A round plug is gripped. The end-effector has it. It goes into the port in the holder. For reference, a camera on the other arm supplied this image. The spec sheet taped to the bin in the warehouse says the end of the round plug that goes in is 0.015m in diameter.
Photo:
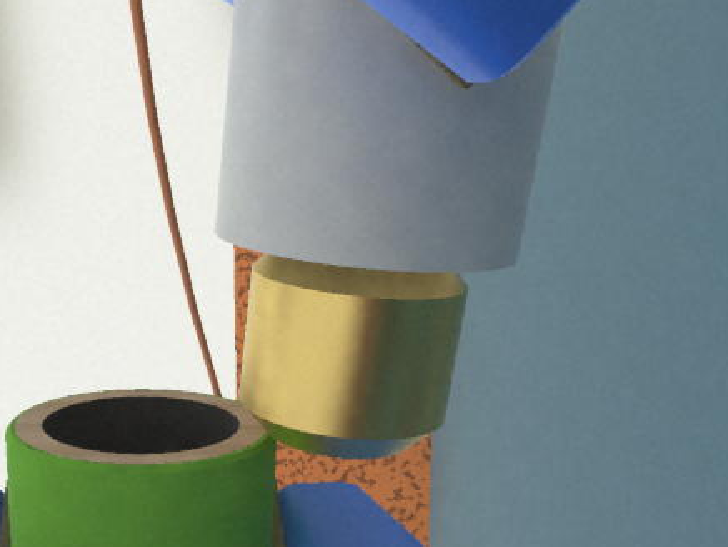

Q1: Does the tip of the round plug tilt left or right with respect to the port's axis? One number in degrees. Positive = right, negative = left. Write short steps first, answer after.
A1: Tip at (336, 433)
20 mm back along its center line: (375, 152)
If it were straight, that would be at (354, 150)
The difference has a component of 20.7 px right
At about 15.06 px/mm, that's 20.7 / 15.06 = 1.4 mm
Its rear end leans asin(1.4 / 20) = 4° that way, so its tip points left
Final answer: -4
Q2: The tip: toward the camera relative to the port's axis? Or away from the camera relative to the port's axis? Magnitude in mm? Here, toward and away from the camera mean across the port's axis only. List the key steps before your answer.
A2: Tip at (336, 433), port at (141, 423)
Gap along the axis ≈ 0.8 mm
Pushed straight in, it lands at (335, 444)
Its miss has a component of 16.6 px toward the camera
Scale that way ≈ 3.92 px/mm
Offset = 16.6 / 3.92 = 4.2 mm
Final answer: 4.2 mm toward
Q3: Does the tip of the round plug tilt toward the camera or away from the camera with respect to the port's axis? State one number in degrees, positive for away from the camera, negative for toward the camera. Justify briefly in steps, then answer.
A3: Tip at (336, 433)
20 mm back along its center line: (375, 152)
If it were straight, that would be at (354, 150)
The difference has a component of 0.9 px toward the camera
At about 1.76 px/mm, that's 0.9 / 1.76 = 0.5 mm
Its rear end leans asin(0.5 / 20) = 1° that way, so its tip points away from the camera
Final answer: 1
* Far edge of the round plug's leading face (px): (331, 412)
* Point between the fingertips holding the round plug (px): (481, 17)
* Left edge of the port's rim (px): (43, 420)
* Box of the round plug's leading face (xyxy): [266, 411, 407, 459]
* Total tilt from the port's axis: 4 degrees
